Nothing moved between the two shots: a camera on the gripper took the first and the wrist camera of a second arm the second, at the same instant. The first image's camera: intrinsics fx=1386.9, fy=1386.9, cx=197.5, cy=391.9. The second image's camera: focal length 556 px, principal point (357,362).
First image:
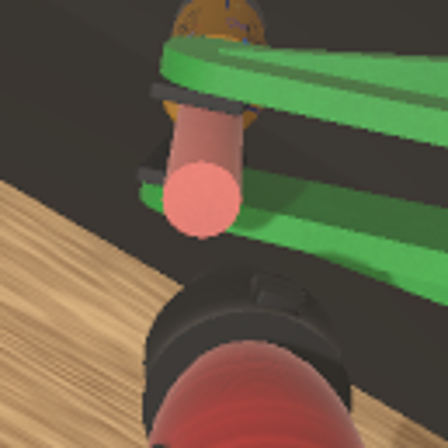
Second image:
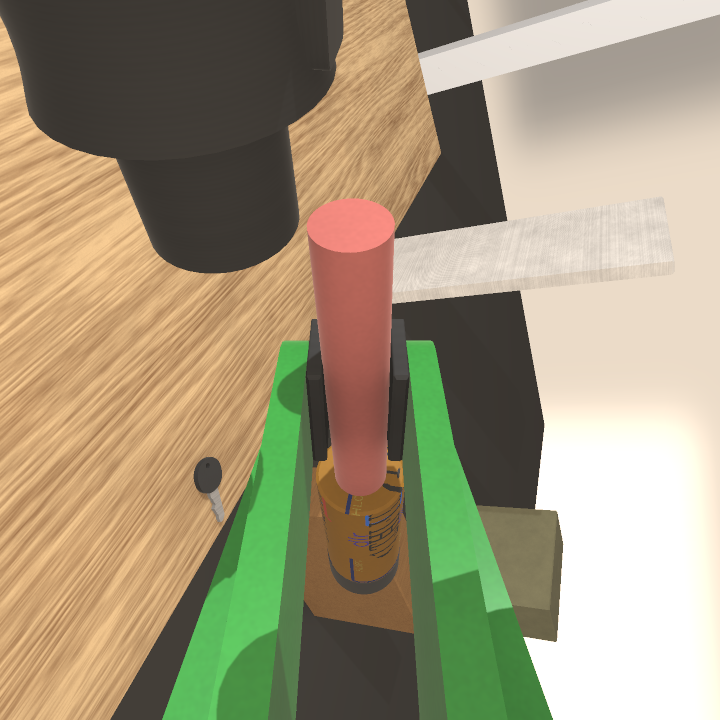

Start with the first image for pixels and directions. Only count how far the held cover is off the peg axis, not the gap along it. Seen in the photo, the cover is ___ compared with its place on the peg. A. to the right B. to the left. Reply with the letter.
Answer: A
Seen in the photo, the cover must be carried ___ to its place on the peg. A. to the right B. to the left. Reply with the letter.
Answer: B
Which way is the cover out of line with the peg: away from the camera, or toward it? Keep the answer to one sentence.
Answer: It is out of line away from the camera.
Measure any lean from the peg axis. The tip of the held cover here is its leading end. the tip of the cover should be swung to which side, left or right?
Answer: right
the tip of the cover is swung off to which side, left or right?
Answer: left
